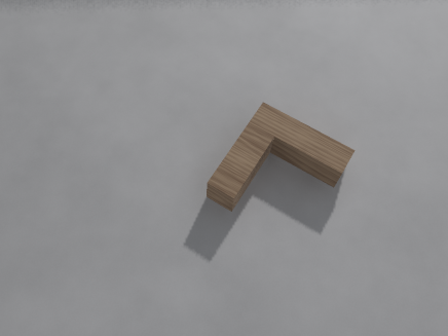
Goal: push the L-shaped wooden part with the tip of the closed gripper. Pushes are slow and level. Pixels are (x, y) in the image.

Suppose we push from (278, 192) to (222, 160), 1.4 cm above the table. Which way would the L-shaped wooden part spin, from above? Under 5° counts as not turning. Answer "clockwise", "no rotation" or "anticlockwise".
clockwise
